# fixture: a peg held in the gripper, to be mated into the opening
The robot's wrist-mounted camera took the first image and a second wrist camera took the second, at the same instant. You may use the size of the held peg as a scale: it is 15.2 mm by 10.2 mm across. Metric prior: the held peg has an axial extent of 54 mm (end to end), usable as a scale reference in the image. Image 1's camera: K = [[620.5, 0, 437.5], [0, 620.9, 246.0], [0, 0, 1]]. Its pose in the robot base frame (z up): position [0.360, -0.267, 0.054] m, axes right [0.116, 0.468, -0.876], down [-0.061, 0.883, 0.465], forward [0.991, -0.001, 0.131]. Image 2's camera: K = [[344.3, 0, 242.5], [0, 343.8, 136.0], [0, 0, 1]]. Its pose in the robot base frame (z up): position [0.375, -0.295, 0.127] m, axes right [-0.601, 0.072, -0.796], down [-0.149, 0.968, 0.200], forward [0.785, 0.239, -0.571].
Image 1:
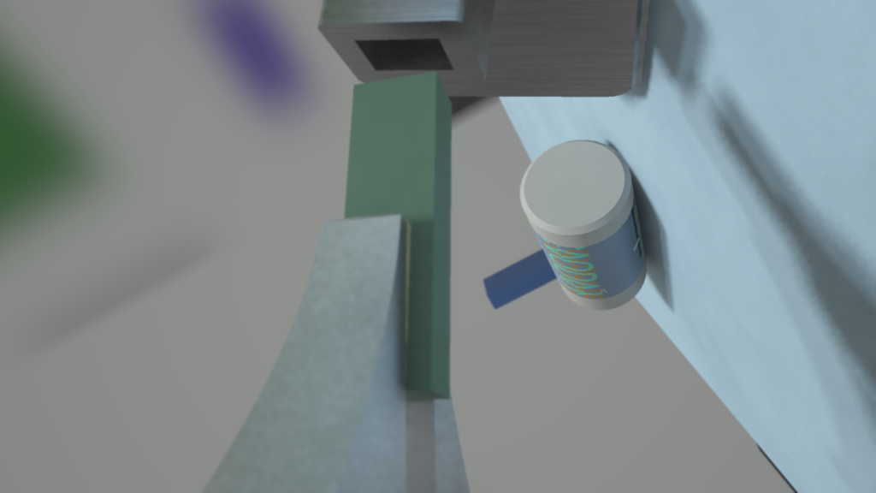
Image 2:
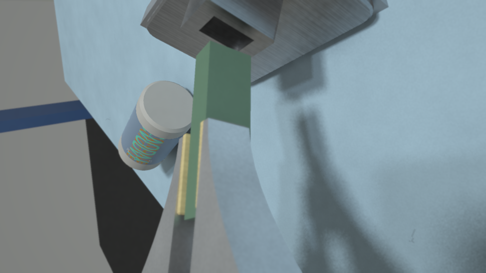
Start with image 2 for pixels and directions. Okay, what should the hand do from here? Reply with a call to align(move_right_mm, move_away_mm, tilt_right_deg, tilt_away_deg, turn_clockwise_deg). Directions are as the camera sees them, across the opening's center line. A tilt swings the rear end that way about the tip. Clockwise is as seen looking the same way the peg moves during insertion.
align(-0.9, -0.3, -11, 3, 2)
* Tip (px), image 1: (403,94)
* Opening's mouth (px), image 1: (405,55)
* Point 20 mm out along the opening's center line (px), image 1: (389,157)
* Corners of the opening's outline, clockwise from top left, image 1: (353,40), (438,38), (454,69), (375,70)
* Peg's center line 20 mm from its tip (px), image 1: (400,194)
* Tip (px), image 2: (223,56)
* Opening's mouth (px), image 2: (226,35)
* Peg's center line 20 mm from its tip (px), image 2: (221,110)
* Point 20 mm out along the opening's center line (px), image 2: (212,86)
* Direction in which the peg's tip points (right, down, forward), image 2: [0.01, -0.94, 0.35]
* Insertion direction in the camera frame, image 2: [0.21, -0.92, 0.33]
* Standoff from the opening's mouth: 0.0078 m
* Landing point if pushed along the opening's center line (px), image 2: (228,36)
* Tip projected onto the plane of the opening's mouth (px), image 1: (410,55)
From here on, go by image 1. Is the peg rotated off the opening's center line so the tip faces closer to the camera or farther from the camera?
Farther
